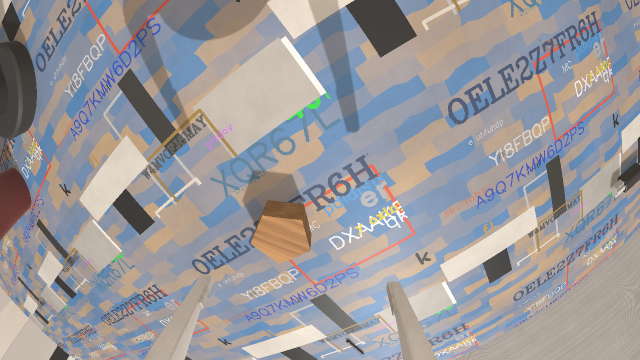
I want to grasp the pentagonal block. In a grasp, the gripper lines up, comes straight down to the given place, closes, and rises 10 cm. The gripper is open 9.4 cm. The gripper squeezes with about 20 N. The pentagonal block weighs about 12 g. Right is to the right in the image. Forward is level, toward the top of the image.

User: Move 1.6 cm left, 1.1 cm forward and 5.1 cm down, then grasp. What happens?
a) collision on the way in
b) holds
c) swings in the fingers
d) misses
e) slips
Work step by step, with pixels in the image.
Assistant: Open fingertips: (211, 212) and (351, 217)
Their height above the table: 0.8 cm
Way in: clear.
The fingers overlap it by 1.2 cm from their tips.
Width at the pads: 2.9 cm
Once gripped, the pads press on it about 20° from head-on.
Weight: about 12 g
Center of mass: (282, 231), 1.1 cm horizontally from the middle of where it's gripped
The pads can hold that.
Answer: b

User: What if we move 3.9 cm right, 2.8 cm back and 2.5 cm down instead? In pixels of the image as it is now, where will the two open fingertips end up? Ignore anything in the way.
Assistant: (290, 285) and (429, 282)

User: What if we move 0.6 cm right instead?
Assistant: (223, 279) and (397, 283)

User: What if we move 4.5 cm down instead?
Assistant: (232, 231) and (374, 235)

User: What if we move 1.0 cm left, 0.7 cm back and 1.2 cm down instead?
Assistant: (206, 271) and (364, 278)

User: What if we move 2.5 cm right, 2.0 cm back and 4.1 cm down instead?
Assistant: (271, 260) and (407, 261)

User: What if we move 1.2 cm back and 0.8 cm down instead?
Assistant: (221, 283) and (381, 289)

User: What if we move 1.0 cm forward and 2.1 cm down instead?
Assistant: (220, 240) and (382, 245)
